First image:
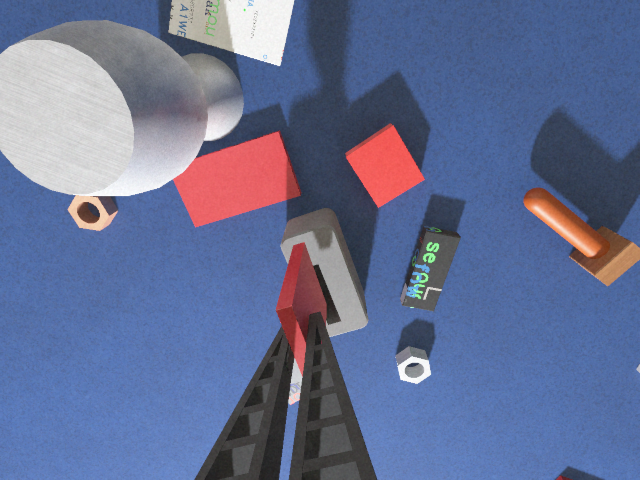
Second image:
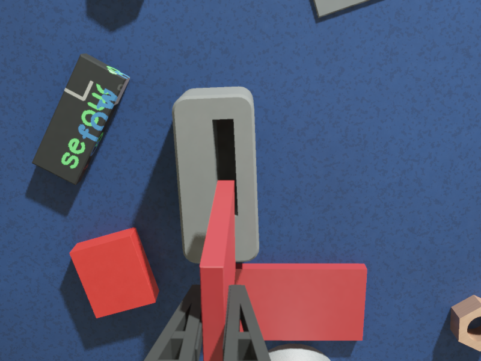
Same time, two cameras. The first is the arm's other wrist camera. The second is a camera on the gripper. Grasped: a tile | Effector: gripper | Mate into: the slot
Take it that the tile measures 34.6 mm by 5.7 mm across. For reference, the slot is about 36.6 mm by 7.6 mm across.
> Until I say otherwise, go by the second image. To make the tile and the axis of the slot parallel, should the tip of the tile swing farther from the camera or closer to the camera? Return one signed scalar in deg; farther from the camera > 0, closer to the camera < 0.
3.6
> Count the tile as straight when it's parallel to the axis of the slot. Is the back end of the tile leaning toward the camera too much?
No
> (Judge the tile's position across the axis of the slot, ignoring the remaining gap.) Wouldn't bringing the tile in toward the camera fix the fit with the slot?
Yes
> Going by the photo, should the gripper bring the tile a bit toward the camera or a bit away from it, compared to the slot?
A bit toward the camera, 18.1 mm.
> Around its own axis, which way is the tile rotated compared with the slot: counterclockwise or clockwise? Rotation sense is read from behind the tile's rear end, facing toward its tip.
clockwise
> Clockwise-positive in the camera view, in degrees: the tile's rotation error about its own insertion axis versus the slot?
2.0°
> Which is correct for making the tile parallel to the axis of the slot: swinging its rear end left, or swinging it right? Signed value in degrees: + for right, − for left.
0.6
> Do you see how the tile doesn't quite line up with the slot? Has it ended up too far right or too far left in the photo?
It's ended up too far right.
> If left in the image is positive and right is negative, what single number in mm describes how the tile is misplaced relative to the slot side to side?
-3.0 mm
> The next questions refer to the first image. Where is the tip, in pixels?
(310, 275)
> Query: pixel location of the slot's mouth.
(323, 295)
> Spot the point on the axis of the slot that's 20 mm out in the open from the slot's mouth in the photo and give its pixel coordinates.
(322, 317)
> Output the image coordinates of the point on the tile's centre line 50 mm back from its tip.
(303, 332)
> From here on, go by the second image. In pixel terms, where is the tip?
(226, 226)
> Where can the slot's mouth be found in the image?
(225, 169)
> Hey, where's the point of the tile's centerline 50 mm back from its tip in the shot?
(216, 303)
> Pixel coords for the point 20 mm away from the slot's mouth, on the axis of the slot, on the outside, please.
(223, 184)
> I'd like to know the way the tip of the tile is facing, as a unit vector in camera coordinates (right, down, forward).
[0.03, -0.33, 0.94]
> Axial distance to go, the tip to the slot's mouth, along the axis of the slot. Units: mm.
10.1 mm
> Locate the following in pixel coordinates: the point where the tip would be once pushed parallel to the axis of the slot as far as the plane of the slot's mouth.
(227, 216)
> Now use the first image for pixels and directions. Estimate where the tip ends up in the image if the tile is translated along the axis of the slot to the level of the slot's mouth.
(311, 266)
